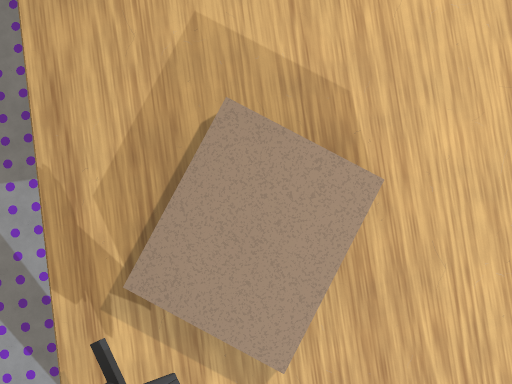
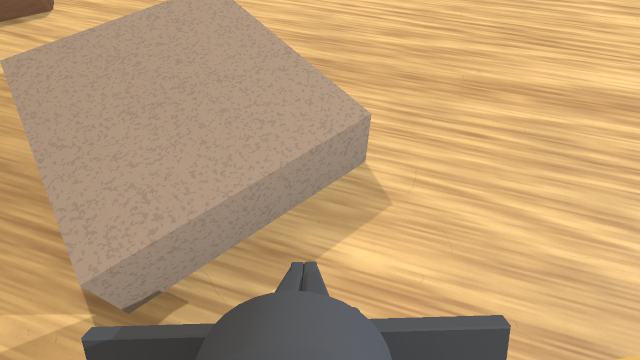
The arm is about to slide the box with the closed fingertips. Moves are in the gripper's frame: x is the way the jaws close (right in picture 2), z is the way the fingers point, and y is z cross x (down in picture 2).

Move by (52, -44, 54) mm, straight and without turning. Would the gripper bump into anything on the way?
No.

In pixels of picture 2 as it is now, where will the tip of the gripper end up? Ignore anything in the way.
(397, 148)

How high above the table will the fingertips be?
39 mm

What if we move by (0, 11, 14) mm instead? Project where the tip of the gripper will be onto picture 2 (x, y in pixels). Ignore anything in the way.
(306, 275)

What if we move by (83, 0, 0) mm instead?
(488, 264)

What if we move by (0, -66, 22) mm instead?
(299, 117)

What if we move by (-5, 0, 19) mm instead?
(296, 250)
